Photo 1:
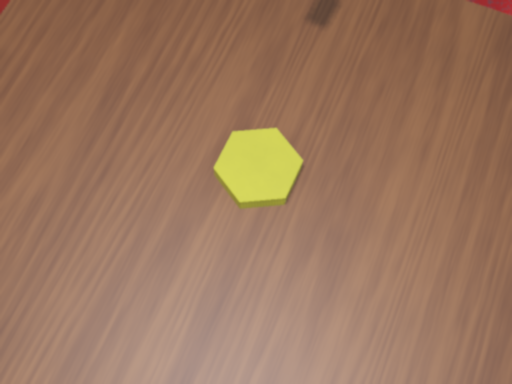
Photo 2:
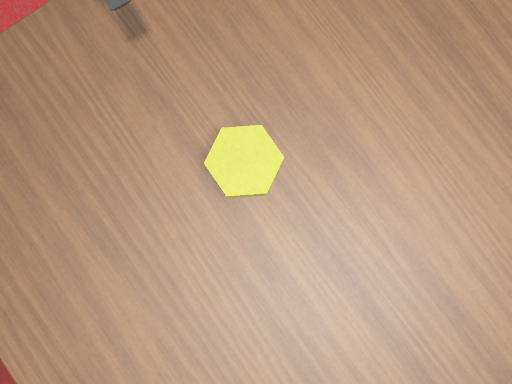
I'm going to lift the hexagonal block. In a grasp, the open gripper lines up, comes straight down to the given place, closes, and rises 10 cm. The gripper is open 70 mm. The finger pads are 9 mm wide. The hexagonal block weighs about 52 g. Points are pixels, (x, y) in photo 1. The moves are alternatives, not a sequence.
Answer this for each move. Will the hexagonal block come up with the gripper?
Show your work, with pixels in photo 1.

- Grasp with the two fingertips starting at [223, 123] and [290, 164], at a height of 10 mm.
Way in: a finger hits the hexagonal block at [293, 158].
Answer: No.

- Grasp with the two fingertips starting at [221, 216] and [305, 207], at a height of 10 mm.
Way in: clear.
Between the pads: nothing. They close 4 mm to the side of it.
Answer: No.
